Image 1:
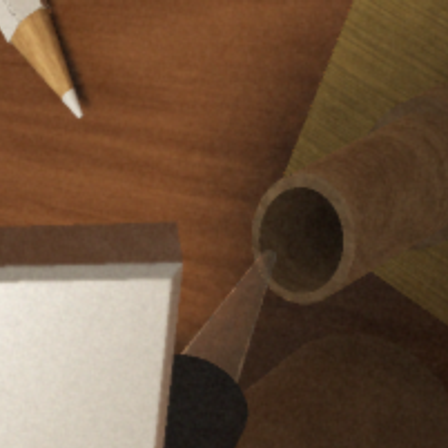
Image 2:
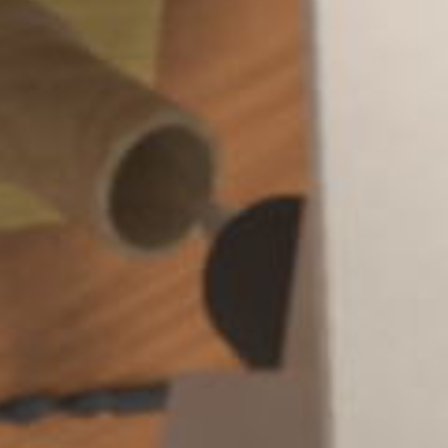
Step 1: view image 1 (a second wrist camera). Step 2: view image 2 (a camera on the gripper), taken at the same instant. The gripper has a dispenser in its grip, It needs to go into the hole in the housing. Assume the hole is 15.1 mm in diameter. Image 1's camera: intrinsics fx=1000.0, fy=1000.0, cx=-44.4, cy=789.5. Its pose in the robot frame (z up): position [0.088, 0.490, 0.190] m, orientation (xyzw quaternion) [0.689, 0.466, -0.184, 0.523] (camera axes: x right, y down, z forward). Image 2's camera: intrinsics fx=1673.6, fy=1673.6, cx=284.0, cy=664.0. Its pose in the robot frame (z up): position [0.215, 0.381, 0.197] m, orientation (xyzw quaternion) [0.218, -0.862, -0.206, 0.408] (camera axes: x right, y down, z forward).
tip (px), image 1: (269, 255)
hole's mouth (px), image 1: (299, 241)
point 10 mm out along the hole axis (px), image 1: (259, 264)
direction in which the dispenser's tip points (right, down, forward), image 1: [0.45, -0.83, 0.31]
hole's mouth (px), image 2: (162, 188)
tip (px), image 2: (200, 207)
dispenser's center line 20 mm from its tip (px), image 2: (249, 250)
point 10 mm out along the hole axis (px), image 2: (212, 221)
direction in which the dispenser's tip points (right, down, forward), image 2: [-0.30, -0.46, 0.84]
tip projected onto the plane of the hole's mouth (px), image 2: (167, 186)
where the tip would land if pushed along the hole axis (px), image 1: (295, 240)

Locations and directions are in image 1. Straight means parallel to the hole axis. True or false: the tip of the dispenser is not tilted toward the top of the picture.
False

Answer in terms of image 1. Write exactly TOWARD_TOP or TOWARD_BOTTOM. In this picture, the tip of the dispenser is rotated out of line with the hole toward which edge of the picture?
TOWARD_TOP

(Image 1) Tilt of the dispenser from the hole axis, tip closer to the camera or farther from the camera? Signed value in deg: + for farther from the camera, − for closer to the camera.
5.7

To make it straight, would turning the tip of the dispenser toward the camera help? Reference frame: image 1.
Yes

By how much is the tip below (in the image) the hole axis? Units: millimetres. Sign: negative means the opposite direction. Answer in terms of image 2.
-0.6

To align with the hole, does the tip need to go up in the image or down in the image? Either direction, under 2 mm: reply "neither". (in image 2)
neither
